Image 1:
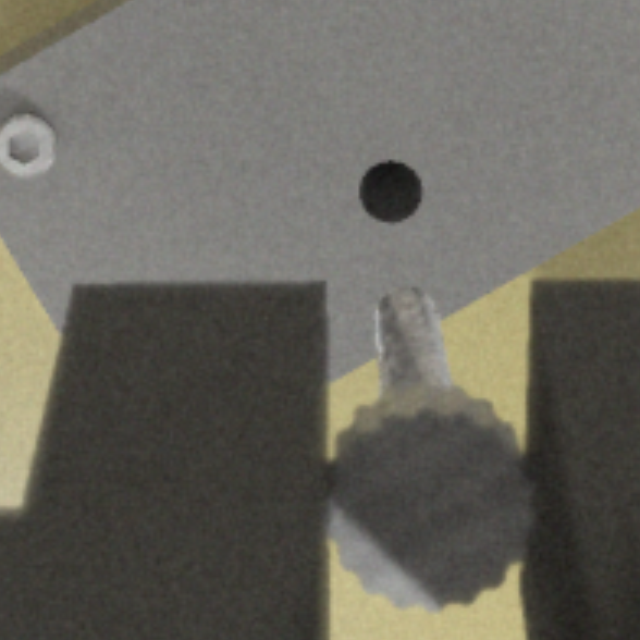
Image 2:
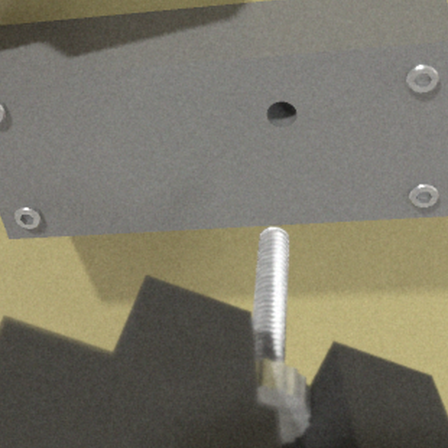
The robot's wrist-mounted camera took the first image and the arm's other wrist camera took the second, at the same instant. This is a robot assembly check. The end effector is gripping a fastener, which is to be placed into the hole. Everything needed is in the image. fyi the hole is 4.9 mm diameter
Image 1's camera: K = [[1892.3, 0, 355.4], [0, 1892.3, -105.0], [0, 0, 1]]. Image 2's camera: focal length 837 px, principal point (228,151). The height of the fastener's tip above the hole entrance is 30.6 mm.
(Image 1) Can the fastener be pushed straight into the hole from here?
Yes. It's lined up and straight, so push it straight in.
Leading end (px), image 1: (406,316)
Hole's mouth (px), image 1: (390,191)
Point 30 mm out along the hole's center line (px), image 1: (406,312)
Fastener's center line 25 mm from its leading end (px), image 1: (426,480)
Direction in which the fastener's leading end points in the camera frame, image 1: [-0.01, -0.09, 1.00]
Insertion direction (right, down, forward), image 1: [-0.01, -0.09, 1.00]
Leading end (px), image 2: (274,237)
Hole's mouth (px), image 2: (281,114)
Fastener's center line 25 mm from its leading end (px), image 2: (265,390)
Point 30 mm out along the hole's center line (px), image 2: (274,235)
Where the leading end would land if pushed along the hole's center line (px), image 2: (282,114)
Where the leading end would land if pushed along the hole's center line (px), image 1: (390,193)
